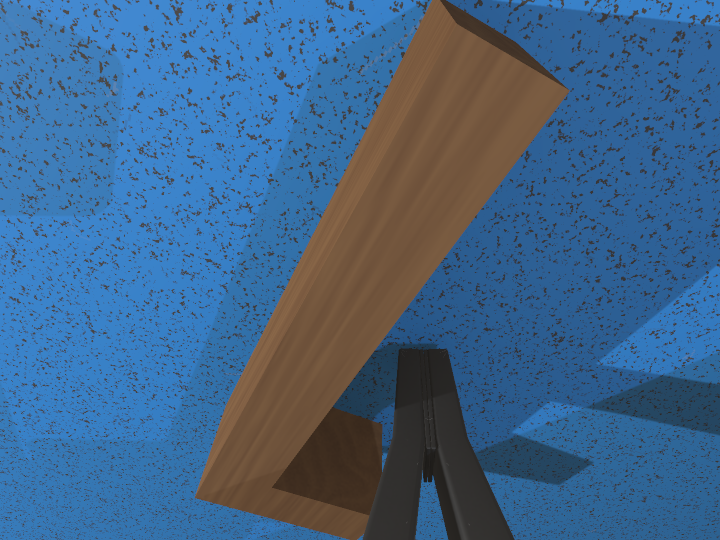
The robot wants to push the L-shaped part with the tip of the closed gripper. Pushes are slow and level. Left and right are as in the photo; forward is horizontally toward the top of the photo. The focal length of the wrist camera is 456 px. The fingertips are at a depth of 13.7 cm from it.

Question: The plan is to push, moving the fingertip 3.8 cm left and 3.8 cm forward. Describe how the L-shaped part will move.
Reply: It slides, and turns counterclockwise by about 15° (seen from above).
